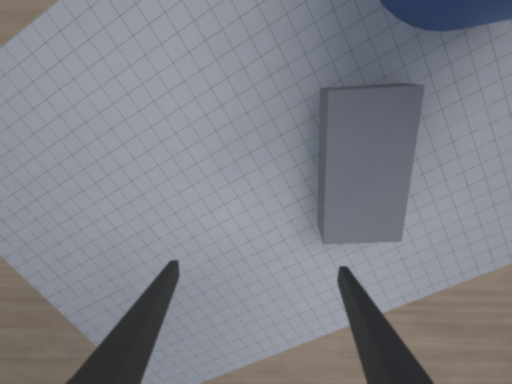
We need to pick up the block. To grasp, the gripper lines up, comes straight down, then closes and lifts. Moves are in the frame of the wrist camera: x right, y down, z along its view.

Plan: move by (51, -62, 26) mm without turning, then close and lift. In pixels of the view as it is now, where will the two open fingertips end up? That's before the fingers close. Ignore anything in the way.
(300, 124) and (430, 127)

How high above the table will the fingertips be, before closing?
11 mm

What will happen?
It's held firmly, and lifts cleanly.

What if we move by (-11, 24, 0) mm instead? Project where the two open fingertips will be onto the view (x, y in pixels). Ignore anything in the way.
(150, 327) and (308, 333)

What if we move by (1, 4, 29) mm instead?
(197, 260) and (324, 264)

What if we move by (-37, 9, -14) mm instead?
(63, 303) and (242, 310)

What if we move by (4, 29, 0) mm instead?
(188, 341) and (347, 347)

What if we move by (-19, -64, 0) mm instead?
(130, 104) and (289, 108)

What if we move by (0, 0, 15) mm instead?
(188, 258) and (328, 263)

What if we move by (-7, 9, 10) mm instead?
(169, 283) and (316, 289)
